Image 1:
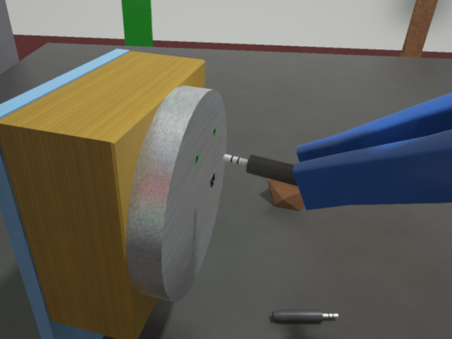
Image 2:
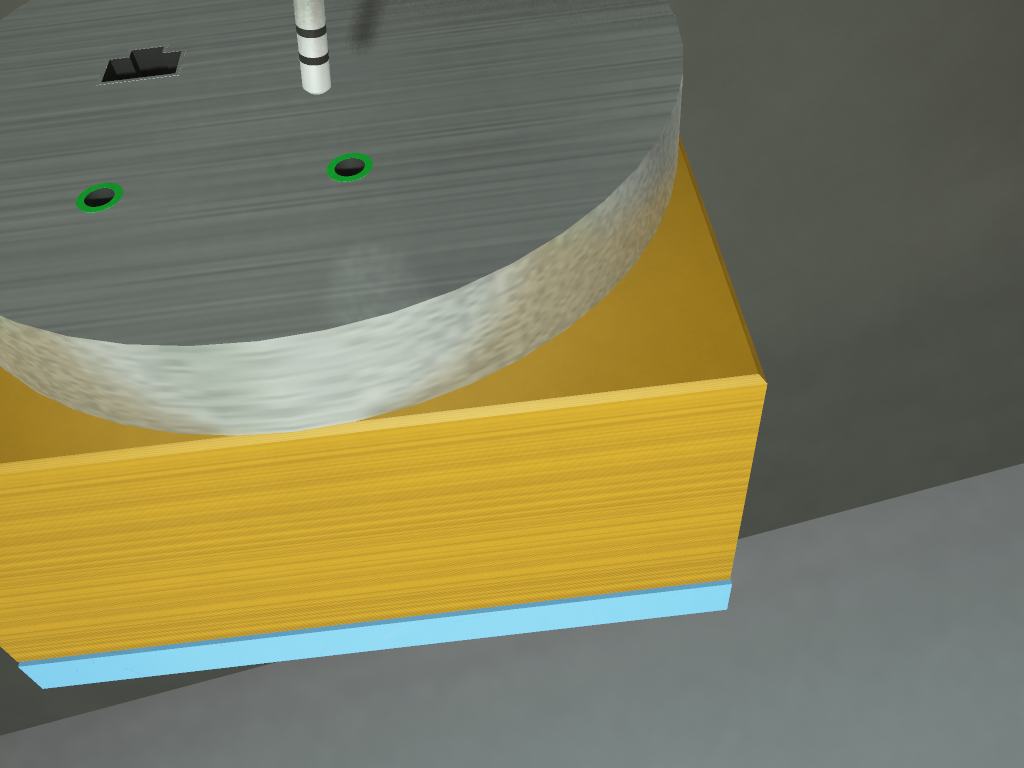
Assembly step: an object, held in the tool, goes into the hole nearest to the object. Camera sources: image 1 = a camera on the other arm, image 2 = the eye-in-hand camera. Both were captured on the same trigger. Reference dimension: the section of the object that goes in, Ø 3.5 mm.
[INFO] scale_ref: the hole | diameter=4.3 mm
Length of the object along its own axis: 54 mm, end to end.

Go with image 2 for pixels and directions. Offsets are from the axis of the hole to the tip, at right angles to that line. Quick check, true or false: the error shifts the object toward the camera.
True
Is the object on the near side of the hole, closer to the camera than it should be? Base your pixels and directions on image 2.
Yes
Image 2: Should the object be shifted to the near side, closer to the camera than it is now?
No
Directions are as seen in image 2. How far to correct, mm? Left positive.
-1.6 mm
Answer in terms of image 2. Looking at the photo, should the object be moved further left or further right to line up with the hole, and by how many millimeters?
Further right, 1.6 mm
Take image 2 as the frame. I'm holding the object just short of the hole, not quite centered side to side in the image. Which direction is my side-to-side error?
Leftward.
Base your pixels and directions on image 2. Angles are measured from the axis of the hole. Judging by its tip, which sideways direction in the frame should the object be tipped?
Right
